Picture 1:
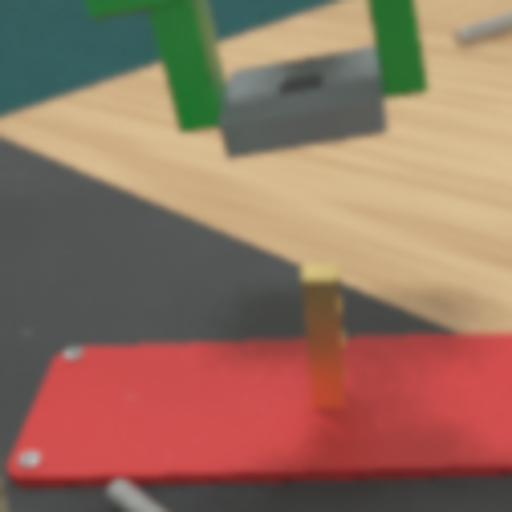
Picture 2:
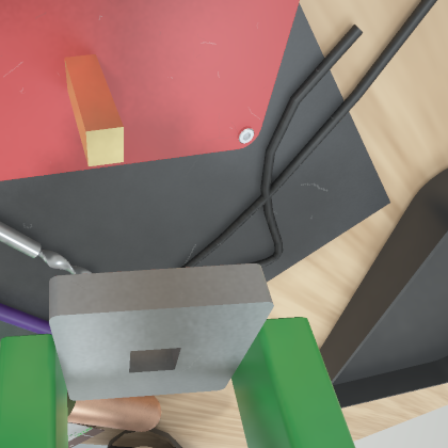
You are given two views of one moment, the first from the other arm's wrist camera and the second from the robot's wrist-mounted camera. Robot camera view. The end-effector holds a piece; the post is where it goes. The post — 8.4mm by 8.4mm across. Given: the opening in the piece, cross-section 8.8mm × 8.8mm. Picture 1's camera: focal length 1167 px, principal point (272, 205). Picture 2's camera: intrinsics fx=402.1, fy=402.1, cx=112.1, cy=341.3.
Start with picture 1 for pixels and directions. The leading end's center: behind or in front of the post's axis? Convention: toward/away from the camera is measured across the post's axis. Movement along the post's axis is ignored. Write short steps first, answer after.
Picture 1: leading end at (308, 116), post at (320, 271)
Picture 2: leading end at (148, 325), post at (105, 147)
Let g be the gap along the axis, d the offset away from picture 1's camera, and s the offset to the right in picture 1
s ≈ -0.4 mm
In picture 1 it looks 33.8 mm out along the axis: 0.89 g + 0.45 d = 33.8
In picture 2 it looks 31.6 mm out along the axis: 0.54 g - 0.82 d + 0.18 s = 31.6
Solving: g = 43.1 mm, d = -10.2 mm
Answer: In front
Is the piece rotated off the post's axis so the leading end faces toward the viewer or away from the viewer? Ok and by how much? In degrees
Away, 3°
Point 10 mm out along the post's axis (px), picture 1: (318, 234)
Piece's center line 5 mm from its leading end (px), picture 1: (304, 95)
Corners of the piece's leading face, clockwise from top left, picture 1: (237, 101), (382, 76), (389, 133), (225, 160)
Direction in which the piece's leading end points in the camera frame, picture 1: [0.20, 0.88, 0.43]
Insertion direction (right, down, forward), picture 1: [0.08, 0.92, 0.39]
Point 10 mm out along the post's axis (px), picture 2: (114, 174)
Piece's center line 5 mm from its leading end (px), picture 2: (152, 348)
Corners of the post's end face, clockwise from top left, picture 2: (85, 131), (123, 126), (123, 162), (88, 166)
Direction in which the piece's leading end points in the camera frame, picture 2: [-0.07, -0.87, 0.49]
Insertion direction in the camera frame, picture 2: [-0.19, -0.83, 0.53]
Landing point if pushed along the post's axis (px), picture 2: (106, 186)
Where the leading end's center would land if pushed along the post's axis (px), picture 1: (320, 291)
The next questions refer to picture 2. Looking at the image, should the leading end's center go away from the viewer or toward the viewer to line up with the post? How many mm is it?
Toward, 9.9 mm
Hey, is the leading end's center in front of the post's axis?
No
